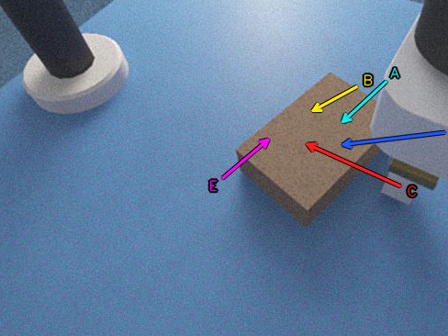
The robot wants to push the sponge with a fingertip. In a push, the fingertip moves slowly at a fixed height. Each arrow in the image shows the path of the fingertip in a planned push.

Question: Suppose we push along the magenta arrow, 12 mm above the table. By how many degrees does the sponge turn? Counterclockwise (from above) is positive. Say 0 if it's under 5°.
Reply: -19
